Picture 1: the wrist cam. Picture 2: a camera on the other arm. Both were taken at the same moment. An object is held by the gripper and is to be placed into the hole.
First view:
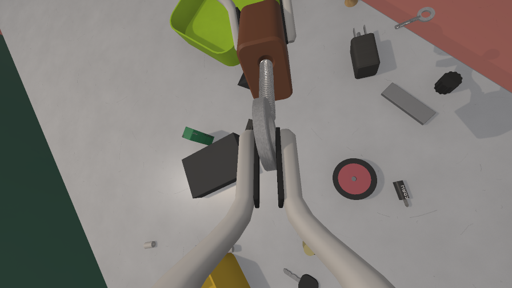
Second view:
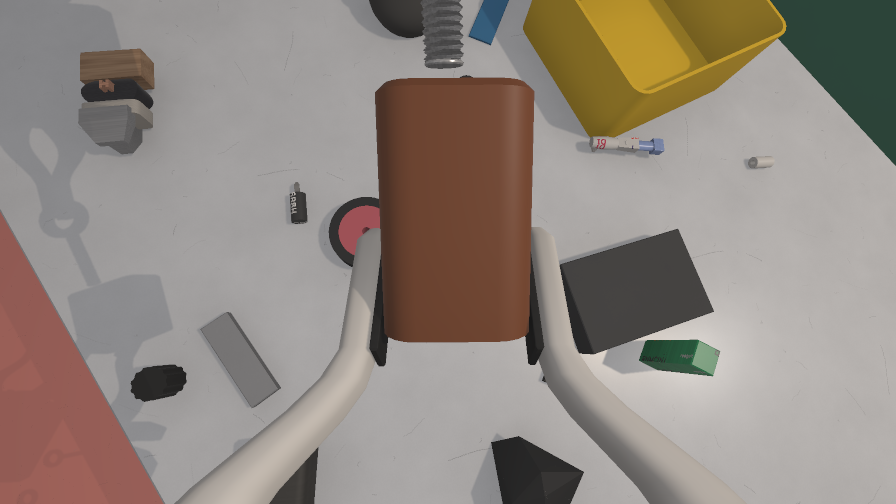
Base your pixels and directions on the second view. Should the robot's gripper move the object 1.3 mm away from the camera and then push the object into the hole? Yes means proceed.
No. Tilt the object's tail end 8 degrees away from the camera, pivoting on its tip. Then make that move, and slide it straight in.
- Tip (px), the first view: (266, 65)
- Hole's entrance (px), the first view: (266, 62)
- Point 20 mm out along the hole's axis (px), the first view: (267, 99)
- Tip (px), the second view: (444, 66)
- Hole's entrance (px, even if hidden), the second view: (446, 95)
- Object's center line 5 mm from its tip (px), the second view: (442, 20)
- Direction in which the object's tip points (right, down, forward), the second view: [0.03, 0.95, 0.30]
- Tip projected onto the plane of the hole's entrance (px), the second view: (444, 93)
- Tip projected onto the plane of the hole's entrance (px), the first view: (265, 59)
